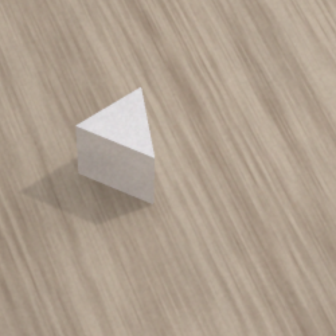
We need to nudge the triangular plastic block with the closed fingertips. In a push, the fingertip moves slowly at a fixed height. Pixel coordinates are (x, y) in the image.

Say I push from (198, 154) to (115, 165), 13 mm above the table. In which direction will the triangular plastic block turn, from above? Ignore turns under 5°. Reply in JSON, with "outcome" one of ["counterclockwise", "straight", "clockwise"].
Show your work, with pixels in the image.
In the image, it goes mostly left.
The center of mass is at (124, 147). Projected to the push's height, it's at (124, 153).
The push's line passes below the center of mass.
Pushing left, below the center of mass, turns it clockwise.
Answer: {"outcome": "clockwise"}
